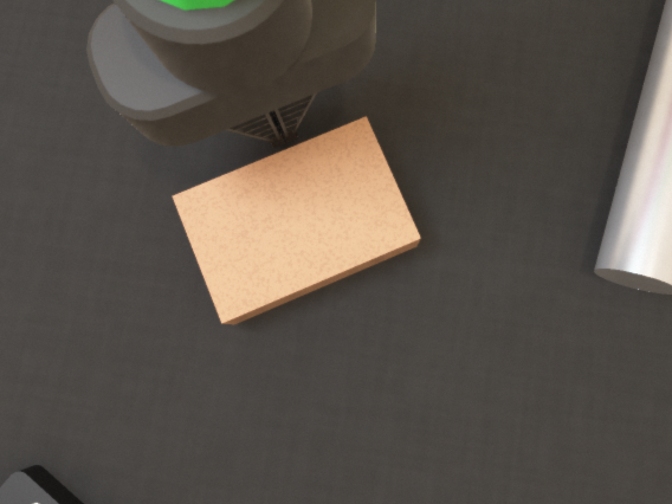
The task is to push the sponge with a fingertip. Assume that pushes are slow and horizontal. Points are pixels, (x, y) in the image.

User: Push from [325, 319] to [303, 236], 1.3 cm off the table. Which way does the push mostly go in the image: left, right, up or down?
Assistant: up

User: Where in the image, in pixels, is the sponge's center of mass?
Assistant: [299, 222]

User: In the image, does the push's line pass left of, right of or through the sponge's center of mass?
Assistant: Through it

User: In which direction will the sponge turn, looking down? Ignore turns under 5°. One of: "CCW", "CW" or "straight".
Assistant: straight
